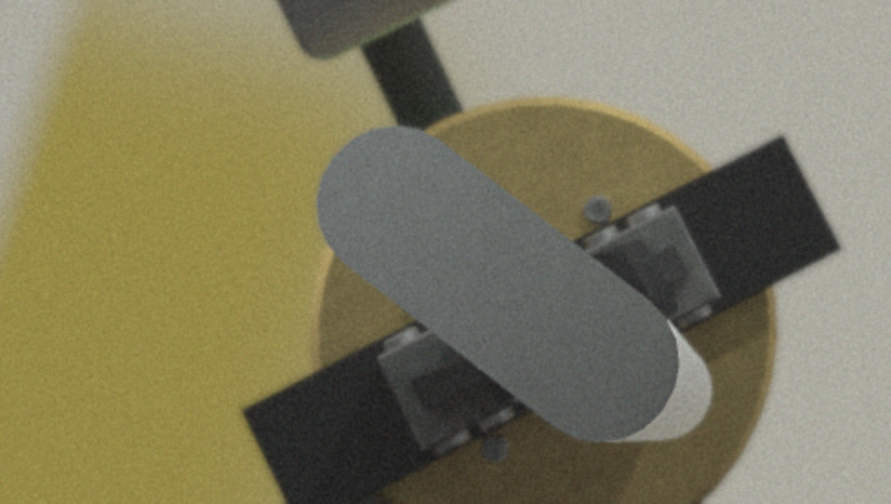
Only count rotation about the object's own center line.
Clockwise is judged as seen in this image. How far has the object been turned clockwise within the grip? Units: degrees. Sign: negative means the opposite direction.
-25.2
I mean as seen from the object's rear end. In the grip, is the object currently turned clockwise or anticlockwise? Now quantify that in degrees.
clockwise, 25.2°
